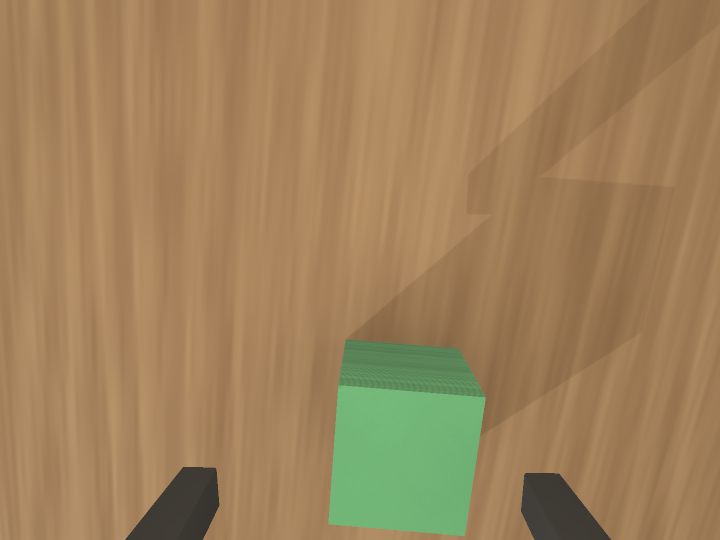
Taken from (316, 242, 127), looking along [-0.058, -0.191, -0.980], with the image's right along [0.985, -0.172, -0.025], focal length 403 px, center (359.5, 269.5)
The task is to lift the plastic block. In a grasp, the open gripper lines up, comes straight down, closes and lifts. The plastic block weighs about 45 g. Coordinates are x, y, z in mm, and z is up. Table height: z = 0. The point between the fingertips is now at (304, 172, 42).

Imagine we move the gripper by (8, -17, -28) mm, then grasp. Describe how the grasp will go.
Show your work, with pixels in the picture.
Open fingertips: (286, 466) and (519, 470)
Their height above the table: 15 mm
Way in: clear.
The fingers overlap it by 17 mm from their tips.
Width at the pads: 37 mm
Once gripped, the pads press on it head-on.
Weight: about 45 g
Center of mass: (399, 428), 16 mm horizontally from the middle of where it's gripped
The pads can hold that.
Answer: It's held firmly, and lifts cleanly.

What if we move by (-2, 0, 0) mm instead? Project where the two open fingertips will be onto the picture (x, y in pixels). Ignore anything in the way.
(210, 489) and (514, 494)

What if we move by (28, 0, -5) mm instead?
(335, 460) and (632, 465)

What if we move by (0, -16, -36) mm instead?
(268, 450) and (487, 454)
